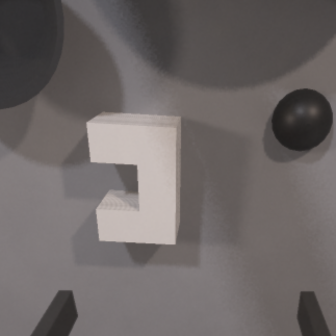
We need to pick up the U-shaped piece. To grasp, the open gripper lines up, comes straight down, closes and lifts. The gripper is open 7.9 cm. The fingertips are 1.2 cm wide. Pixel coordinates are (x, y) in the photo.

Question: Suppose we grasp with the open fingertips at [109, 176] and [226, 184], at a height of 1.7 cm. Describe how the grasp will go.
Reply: It's held firmly, and lifts cleanly.
